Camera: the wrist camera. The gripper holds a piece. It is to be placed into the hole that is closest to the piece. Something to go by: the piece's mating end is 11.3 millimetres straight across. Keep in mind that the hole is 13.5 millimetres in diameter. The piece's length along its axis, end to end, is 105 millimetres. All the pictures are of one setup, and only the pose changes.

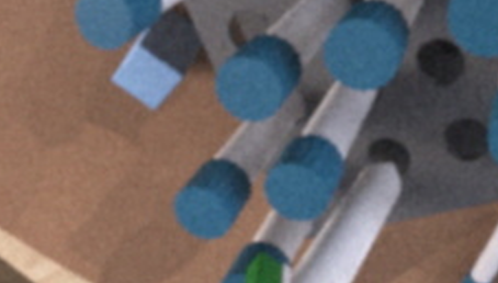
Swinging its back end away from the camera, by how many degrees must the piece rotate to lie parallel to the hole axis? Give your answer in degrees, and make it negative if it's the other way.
+2

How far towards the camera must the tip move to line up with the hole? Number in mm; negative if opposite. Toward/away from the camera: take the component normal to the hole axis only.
-4.6
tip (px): (389, 167)
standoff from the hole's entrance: 11.5 mm

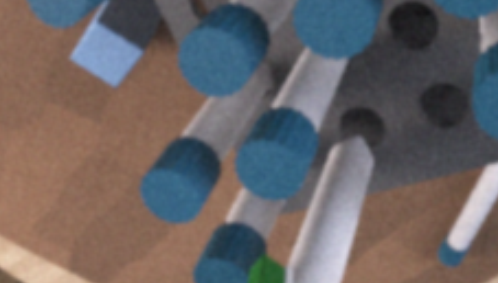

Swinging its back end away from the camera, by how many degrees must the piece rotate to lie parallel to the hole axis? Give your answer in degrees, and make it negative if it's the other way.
0

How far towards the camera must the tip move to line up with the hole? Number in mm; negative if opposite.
0.0
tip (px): (357, 140)
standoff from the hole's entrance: 6.5 mm

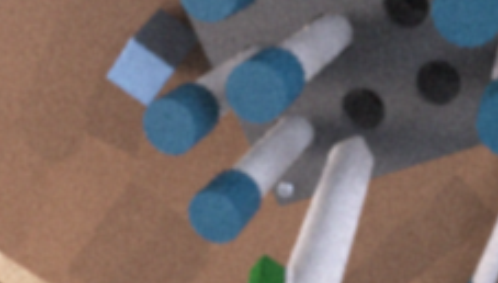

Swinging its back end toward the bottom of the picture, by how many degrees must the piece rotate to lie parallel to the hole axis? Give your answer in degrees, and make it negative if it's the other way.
-9

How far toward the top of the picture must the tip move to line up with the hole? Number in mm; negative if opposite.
+2.1
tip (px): (357, 140)
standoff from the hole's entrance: 19.3 mm

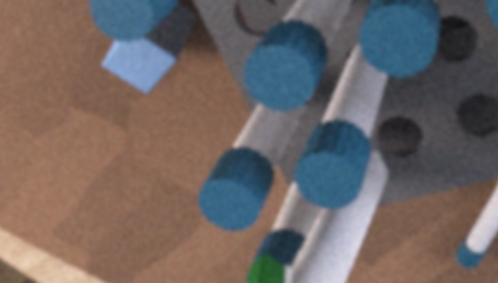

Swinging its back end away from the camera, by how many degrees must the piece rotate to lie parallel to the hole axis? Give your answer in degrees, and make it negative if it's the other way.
+3

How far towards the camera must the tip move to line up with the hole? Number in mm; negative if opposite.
-0.8
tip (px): (374, 154)
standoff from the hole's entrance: 13.4 mm

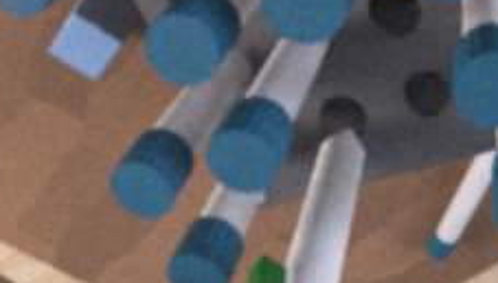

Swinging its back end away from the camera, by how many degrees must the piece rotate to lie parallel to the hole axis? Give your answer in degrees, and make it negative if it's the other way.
-1

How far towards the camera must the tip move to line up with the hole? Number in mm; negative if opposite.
+2.6
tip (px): (347, 133)
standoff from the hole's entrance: 2.0 mm

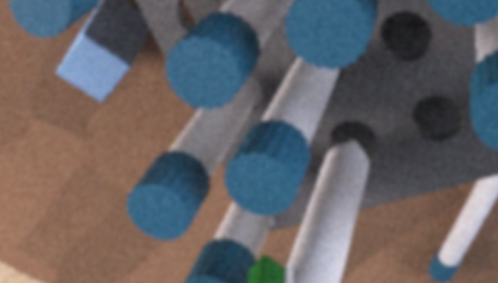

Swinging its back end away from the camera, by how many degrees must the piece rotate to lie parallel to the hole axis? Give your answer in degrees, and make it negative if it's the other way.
0

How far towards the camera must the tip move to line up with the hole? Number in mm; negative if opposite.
+0.2
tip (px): (352, 144)
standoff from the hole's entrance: 0.8 mm

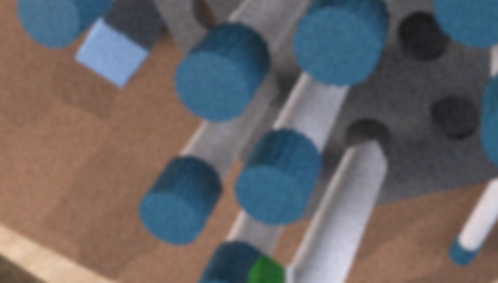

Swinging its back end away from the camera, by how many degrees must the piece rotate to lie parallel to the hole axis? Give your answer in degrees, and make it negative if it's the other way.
+2

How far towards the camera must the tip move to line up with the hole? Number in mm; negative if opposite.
+0.5
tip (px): (373, 144)
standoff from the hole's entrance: 1.1 mm

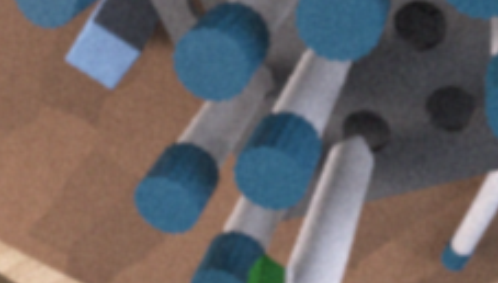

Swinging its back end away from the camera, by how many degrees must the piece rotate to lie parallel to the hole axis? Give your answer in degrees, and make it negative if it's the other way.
0

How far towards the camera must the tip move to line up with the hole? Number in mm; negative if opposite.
+2.9
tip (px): (357, 140)
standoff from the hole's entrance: 0.2 mm
